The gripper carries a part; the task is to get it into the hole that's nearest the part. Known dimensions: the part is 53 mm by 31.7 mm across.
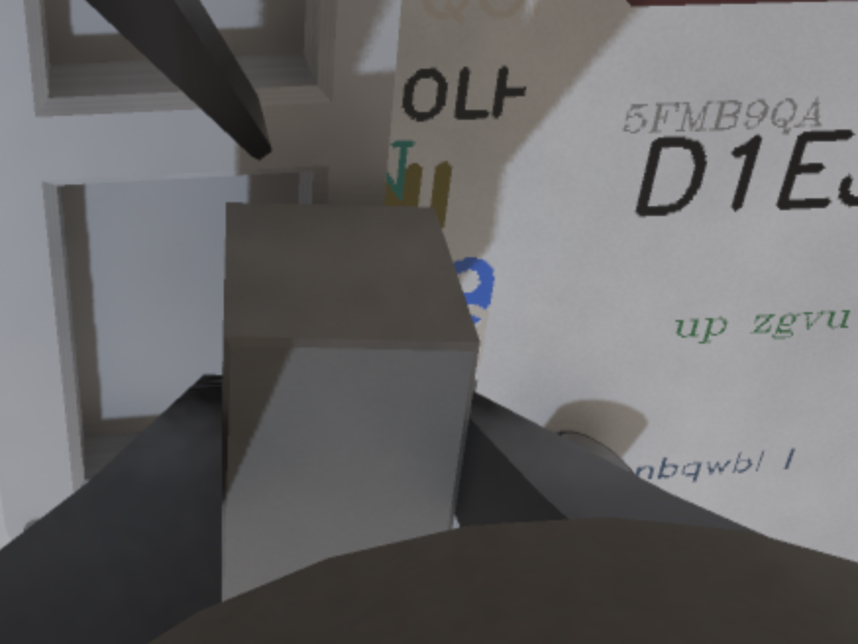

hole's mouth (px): (191, 344)
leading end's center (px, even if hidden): (319, 348)
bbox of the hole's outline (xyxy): [56, 177, 315, 487]
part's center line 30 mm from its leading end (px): (333, 464)
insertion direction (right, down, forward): [-0.12, -0.54, 0.83]
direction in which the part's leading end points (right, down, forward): [0.00, -0.48, 0.88]
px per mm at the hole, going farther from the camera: 4.8
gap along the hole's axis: 5.2 mm
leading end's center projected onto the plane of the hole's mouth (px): (314, 329)
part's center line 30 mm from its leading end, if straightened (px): (356, 476)
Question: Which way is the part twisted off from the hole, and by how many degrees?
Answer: Clockwise, 2°
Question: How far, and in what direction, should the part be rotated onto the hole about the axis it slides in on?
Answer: 2 degrees counterclockwise
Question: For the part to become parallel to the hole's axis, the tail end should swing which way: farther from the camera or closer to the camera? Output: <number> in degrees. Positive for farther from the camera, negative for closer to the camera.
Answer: +6
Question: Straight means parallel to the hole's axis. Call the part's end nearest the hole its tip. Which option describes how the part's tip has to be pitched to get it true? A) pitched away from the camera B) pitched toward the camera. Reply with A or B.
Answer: B
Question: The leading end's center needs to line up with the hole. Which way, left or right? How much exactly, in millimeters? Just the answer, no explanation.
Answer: left, 20.6 mm
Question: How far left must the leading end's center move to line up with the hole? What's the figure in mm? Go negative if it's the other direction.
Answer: +20.6
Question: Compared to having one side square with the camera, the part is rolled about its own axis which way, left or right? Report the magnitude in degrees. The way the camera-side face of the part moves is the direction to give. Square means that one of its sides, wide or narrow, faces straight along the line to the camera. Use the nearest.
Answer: right, 9 degrees
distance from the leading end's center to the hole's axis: 20.7 mm
